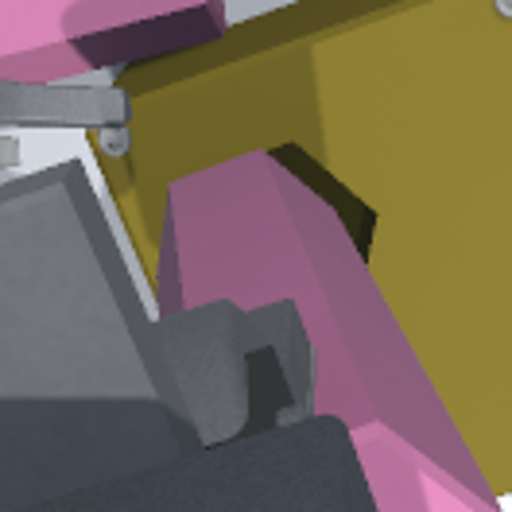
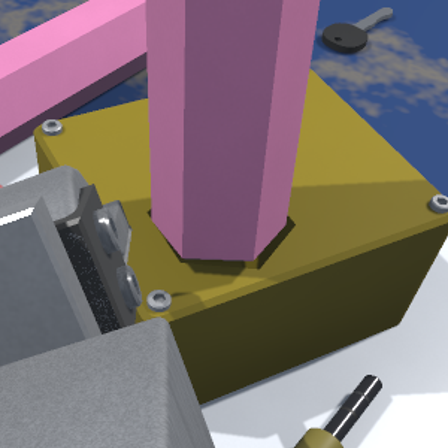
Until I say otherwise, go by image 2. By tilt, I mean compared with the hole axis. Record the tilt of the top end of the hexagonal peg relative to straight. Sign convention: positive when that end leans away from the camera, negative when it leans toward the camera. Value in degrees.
7°

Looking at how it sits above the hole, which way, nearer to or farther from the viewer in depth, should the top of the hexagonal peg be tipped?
Toward the viewer

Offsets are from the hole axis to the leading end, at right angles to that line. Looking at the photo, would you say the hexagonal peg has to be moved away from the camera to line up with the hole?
Yes

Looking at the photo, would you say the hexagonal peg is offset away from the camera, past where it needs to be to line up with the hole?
No

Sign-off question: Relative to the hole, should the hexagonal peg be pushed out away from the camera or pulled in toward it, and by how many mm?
Out away from the camera, 5.9 mm

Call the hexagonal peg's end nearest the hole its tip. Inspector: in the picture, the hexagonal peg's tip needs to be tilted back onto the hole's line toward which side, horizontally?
Left

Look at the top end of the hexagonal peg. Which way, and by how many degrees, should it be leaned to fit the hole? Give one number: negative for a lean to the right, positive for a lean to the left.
-4°

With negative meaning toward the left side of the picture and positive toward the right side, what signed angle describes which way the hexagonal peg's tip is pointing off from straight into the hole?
+4°
